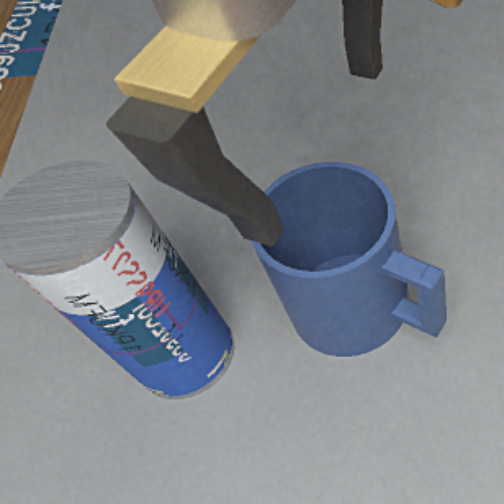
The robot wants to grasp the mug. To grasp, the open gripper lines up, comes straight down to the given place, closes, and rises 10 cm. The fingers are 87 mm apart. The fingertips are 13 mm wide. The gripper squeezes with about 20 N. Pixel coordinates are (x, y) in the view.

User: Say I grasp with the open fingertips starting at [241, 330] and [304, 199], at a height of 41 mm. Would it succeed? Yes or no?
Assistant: No
